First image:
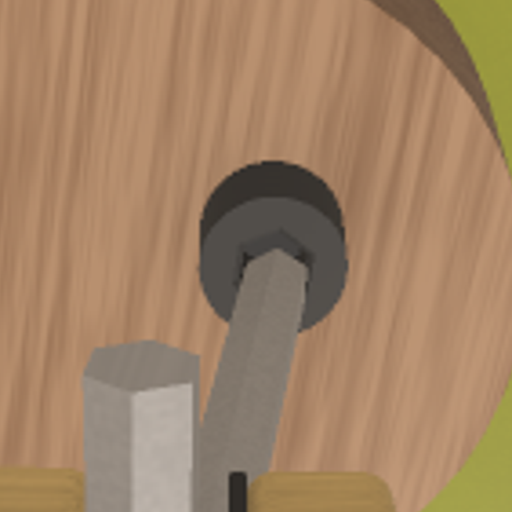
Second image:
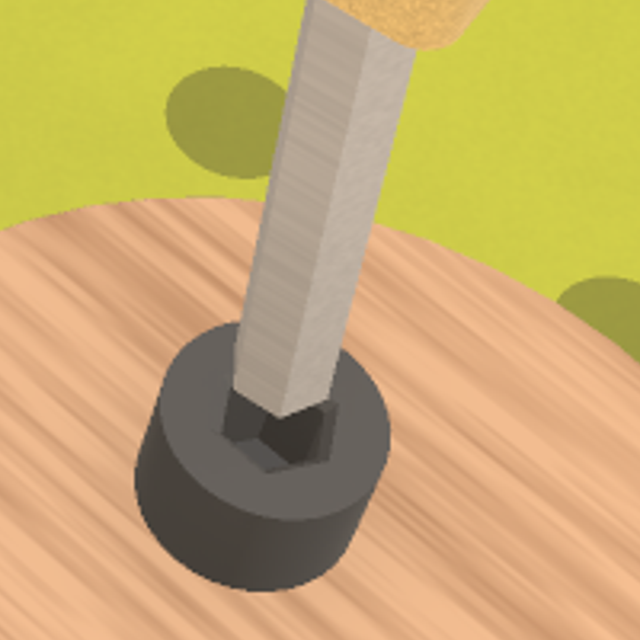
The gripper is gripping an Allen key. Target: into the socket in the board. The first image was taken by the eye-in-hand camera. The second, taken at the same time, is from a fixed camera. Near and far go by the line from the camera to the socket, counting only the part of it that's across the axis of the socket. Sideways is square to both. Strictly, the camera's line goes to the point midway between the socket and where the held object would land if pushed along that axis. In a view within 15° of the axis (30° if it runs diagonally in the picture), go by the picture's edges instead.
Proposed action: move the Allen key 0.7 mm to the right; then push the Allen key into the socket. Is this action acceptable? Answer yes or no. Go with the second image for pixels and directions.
No. Swing the Allen key's rear end 4 degrees to the right and 6 degrees away from the viewer, pivoting on its tip. Twist it 8 degrees clockwise, as seen from its rear end. Then make that move, and slide it straight in.
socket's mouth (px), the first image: (273, 269)
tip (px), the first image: (276, 279)
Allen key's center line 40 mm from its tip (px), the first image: (226, 484)
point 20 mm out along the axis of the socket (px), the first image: (277, 369)
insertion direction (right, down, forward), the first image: [0.00, -0.62, 0.79]
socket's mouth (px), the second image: (275, 417)
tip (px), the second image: (280, 374)
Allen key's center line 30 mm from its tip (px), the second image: (345, 92)
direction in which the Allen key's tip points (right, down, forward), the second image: [0.02, 0.60, 0.80]
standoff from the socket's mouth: 3.8 mm
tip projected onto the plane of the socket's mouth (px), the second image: (267, 408)
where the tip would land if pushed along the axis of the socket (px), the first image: (275, 261)
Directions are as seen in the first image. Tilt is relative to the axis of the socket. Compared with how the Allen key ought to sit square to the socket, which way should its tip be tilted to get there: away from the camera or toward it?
Toward it
